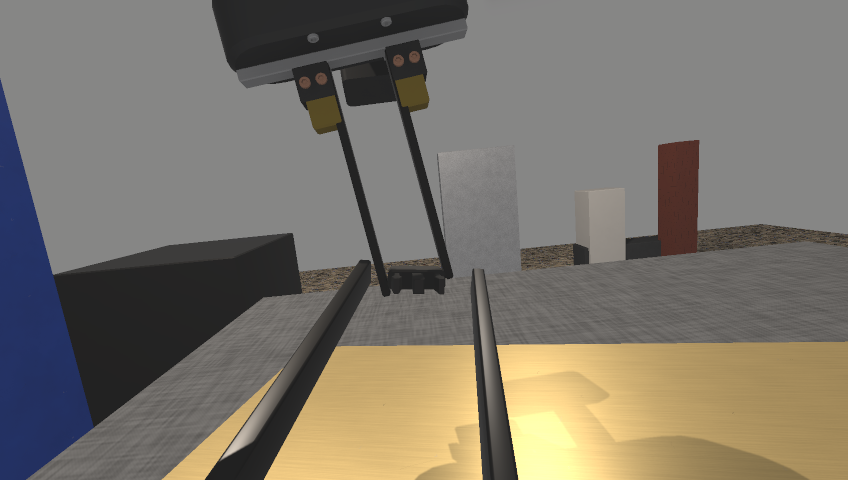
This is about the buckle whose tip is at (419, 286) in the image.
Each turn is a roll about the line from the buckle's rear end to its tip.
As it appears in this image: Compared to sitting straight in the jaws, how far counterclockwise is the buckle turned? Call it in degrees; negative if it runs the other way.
-16

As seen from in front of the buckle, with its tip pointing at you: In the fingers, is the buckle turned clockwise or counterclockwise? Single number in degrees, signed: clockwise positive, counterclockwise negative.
16
